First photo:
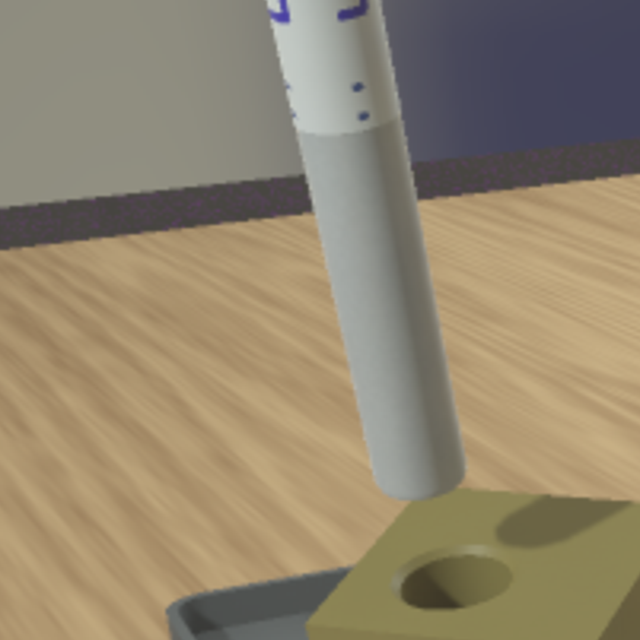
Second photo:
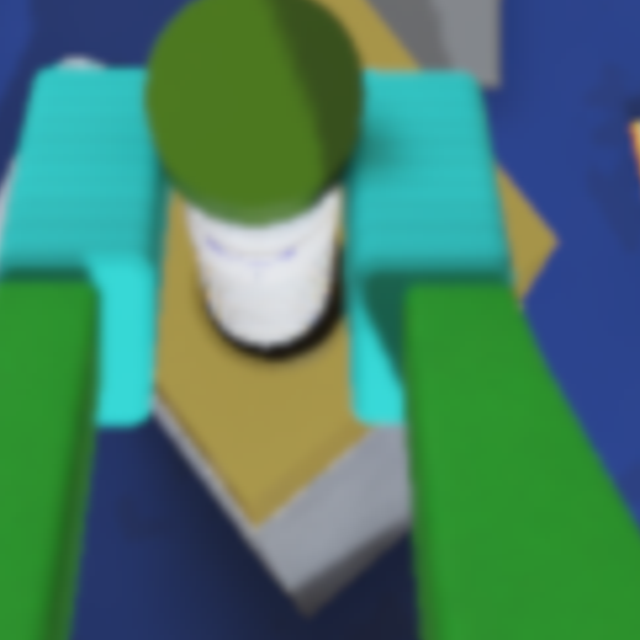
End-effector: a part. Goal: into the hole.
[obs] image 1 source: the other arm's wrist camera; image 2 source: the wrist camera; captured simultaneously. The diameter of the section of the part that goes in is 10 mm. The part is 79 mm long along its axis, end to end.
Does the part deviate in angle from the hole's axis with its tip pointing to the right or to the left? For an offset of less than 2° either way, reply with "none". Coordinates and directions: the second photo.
none
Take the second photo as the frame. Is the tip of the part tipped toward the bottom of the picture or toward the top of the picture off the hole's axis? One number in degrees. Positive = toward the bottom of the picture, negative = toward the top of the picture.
0
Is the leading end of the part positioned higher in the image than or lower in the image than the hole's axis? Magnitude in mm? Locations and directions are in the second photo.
Lower, 1.2 mm
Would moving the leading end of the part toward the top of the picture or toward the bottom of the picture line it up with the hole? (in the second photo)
Up
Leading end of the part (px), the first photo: (422, 480)
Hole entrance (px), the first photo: (454, 576)
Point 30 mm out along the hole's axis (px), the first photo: (405, 323)
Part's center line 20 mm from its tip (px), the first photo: (386, 304)
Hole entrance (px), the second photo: (276, 282)
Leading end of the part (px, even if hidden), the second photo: (266, 278)
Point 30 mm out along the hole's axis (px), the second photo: (274, 229)
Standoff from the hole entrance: 12.2 mm
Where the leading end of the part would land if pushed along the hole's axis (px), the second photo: (268, 297)
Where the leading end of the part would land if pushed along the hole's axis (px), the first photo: (442, 578)
